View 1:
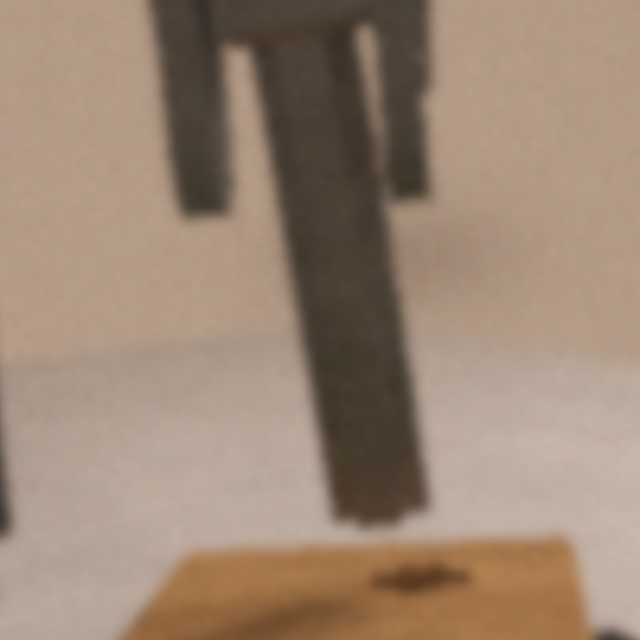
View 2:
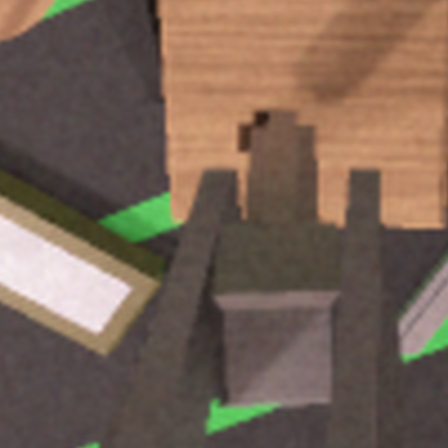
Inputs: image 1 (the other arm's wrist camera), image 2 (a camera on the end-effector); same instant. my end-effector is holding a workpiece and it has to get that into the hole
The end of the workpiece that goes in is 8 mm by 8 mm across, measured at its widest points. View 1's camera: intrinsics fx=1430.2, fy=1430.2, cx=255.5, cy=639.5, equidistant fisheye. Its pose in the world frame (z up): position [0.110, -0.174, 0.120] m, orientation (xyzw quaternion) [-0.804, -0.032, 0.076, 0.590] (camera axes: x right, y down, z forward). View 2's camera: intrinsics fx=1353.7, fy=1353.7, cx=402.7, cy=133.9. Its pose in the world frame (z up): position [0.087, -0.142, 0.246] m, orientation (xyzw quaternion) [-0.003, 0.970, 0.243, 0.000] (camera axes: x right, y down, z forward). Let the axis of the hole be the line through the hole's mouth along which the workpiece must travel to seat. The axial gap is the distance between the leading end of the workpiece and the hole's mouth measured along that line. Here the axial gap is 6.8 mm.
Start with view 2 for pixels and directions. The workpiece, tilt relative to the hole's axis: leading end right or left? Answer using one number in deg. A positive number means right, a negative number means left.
-3
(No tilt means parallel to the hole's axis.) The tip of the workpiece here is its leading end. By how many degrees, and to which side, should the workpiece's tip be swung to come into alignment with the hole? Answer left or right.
3 degrees, right
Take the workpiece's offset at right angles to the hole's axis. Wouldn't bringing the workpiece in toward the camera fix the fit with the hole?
No
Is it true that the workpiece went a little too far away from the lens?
No
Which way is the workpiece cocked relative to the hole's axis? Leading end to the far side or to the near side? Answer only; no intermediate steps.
Far side
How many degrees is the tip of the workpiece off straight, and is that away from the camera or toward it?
8°, away from the camera
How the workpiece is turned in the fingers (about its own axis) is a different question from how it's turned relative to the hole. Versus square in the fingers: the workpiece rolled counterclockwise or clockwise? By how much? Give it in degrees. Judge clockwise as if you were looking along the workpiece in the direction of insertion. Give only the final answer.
0°
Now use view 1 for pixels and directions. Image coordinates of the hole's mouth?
(419, 578)
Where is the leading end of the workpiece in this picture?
(382, 510)
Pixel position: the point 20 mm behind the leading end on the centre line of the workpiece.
(343, 269)
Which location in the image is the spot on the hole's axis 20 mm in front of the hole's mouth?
(404, 342)
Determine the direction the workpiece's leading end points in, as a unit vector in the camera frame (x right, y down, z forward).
[0.18, 0.89, 0.42]
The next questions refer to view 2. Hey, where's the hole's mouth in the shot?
(270, 138)
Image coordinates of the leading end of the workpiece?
(284, 140)
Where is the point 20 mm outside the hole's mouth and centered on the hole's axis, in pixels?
(255, 215)
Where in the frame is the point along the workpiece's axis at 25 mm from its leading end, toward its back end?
(282, 219)
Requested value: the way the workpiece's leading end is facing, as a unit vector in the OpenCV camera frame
[-0.07, -0.34, 0.94]
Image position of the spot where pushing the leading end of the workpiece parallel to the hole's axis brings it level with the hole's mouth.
(288, 116)
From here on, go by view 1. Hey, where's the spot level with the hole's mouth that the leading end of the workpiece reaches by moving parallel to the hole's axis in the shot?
(388, 591)
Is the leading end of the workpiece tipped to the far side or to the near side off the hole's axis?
Far side
